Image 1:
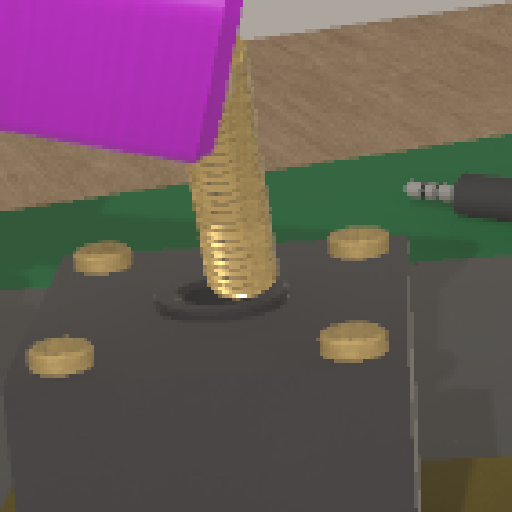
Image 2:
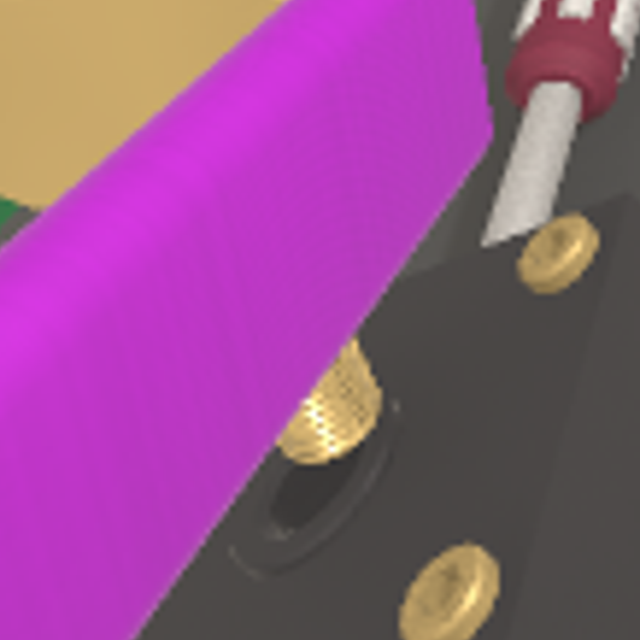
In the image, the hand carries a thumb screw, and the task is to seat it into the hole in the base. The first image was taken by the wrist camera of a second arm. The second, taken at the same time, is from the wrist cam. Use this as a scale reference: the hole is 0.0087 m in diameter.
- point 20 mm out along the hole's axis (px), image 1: [206, 113]
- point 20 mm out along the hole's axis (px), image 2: [133, 337]
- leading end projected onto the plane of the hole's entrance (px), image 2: [348, 434]
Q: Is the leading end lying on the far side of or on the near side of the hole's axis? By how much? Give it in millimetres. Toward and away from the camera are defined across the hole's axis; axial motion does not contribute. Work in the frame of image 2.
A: near side, 0.4 mm
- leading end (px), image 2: [331, 420]
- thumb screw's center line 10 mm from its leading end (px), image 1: [231, 205]
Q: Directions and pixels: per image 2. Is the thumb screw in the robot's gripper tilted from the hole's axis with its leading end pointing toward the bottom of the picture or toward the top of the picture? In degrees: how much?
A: down, 13 deg
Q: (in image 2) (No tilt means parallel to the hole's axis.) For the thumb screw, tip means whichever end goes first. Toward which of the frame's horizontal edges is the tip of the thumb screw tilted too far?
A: Toward the bottom edge
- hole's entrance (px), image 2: [311, 474]
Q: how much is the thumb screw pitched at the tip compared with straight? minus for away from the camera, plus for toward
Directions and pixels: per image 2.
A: -20°
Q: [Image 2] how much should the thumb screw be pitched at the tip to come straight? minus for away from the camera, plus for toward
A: +20°
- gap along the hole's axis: 2.2 mm
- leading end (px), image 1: [242, 276]
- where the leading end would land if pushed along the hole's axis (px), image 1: [244, 296]
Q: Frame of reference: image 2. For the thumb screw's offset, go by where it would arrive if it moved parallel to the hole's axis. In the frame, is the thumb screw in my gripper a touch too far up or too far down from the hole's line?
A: up
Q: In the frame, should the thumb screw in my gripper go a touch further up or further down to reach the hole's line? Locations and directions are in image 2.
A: down
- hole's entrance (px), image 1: [220, 290]
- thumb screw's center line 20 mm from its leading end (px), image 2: [253, 265]
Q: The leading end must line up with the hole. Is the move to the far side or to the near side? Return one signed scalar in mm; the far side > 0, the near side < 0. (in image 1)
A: +2.8
